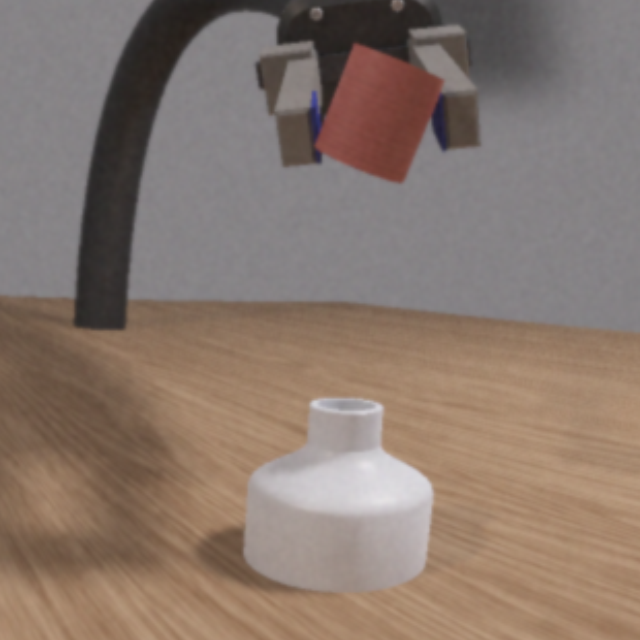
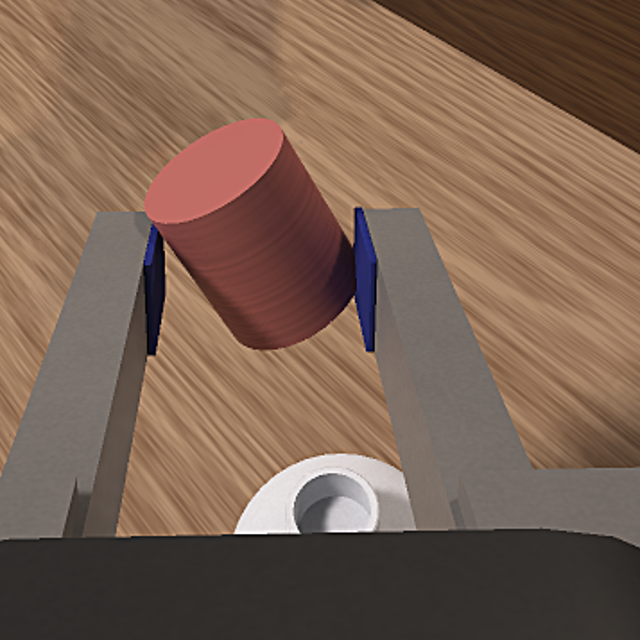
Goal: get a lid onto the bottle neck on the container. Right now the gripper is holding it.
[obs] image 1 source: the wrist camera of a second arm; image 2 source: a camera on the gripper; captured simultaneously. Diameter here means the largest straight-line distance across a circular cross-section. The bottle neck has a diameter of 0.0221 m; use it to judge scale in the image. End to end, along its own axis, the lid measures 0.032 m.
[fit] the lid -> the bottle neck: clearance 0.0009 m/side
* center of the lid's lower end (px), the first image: (359, 164)
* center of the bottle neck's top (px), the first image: (346, 404)
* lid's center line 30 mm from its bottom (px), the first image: (397, 67)
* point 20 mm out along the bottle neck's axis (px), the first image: (350, 339)
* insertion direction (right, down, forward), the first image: [-0.04, 1.00, -0.08]
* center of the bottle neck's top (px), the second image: (331, 509)
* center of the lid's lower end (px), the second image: (295, 294)
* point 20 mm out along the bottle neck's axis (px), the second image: (324, 466)
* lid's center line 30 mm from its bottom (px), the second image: (217, 176)
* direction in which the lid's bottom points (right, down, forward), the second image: [0.47, 0.77, 0.44]
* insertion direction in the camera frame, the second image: [0.12, 0.73, 0.68]
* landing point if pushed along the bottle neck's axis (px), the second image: (326, 478)
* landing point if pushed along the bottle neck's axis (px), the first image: (348, 410)
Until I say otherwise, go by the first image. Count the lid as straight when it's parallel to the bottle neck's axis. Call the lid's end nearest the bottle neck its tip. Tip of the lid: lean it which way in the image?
Right
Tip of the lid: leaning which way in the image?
Left
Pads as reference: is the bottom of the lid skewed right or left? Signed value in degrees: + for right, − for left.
-28
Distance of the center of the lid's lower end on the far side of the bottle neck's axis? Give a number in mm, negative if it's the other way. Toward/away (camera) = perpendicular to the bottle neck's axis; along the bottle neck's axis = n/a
-7.8
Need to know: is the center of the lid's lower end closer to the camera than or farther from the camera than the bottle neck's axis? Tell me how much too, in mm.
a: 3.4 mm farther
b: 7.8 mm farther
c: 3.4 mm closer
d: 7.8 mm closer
d
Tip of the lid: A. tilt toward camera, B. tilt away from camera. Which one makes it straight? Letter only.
A
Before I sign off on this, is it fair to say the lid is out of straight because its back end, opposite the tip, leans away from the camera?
No
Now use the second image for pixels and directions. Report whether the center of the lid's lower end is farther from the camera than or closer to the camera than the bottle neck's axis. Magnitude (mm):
farther, 7.9 mm
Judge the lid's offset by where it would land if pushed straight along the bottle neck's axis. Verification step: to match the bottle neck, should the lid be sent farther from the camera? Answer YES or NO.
NO
